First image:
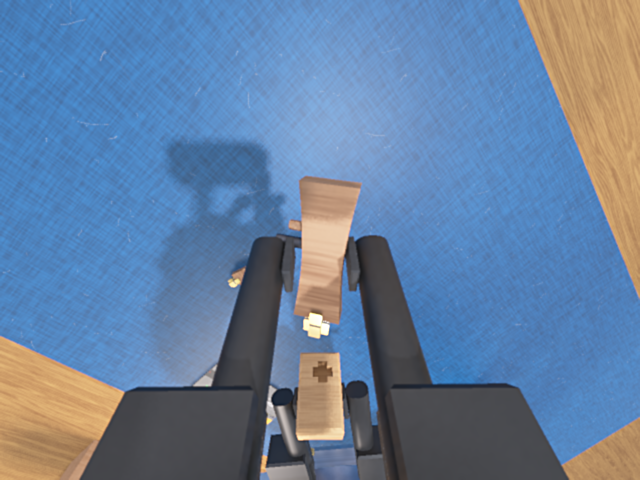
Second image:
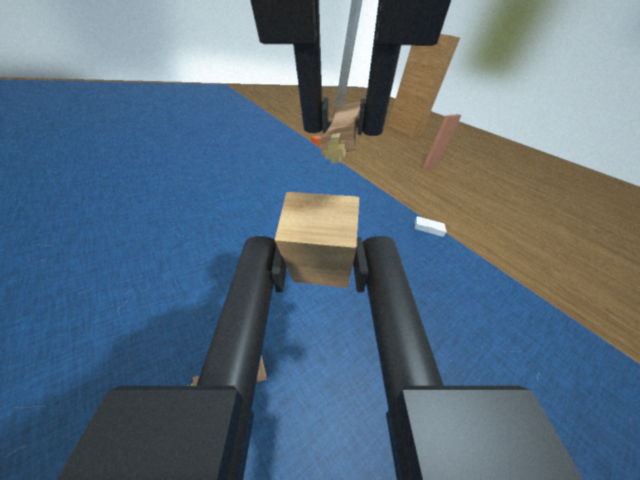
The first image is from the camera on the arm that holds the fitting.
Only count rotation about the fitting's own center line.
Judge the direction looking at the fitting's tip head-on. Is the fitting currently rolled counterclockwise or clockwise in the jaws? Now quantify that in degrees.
Counterclockwise, 13°
